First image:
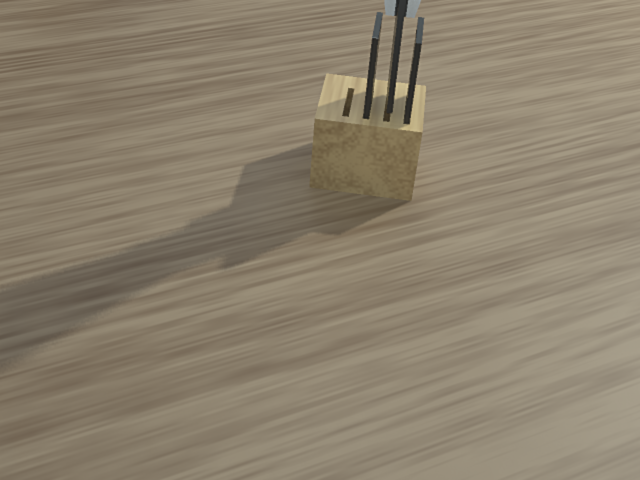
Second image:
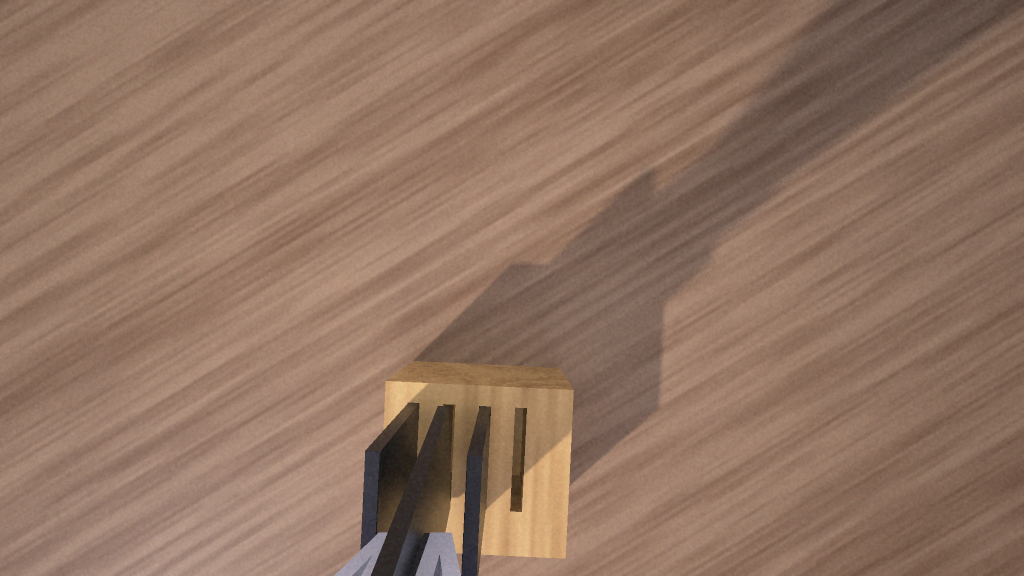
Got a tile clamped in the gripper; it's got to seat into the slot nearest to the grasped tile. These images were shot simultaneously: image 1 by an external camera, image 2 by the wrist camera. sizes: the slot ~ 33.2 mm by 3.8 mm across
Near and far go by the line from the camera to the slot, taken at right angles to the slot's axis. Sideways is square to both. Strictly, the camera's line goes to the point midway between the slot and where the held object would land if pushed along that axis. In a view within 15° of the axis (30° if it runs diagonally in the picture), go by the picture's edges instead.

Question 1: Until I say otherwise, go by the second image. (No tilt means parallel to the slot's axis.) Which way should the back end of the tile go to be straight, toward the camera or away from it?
Toward the camera, by 5.4°.
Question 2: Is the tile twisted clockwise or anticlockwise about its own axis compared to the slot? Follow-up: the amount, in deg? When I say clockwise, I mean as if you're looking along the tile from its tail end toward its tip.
2.8° anticlockwise
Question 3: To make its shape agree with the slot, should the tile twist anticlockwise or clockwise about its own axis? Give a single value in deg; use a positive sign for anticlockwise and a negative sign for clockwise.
-2.8
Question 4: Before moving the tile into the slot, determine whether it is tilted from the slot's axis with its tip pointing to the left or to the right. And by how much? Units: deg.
2.6° left
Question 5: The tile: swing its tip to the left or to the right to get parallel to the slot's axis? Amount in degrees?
2.6° right
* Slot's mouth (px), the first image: [388, 106]
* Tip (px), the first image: [389, 101]
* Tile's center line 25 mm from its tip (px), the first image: [394, 59]
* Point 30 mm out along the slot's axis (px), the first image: [394, 59]
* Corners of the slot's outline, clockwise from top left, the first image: [386, 92], [393, 93], [389, 122], [382, 121]
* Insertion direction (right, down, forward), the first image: [-0.07, 0.78, 0.62]
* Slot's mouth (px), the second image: [446, 456]
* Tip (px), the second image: [444, 457]
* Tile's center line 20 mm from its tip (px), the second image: [435, 488]
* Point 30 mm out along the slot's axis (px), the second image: [432, 493]
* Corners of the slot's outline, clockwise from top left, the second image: [443, 404], [455, 404], [450, 508], [438, 508]
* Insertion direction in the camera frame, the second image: [0.00, 0.00, 1.00]
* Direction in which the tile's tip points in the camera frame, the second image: [-0.01, -0.11, 0.99]
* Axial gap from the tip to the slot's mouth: 4.1 mm
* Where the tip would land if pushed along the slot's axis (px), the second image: [445, 452]
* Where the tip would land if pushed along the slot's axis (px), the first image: [388, 107]
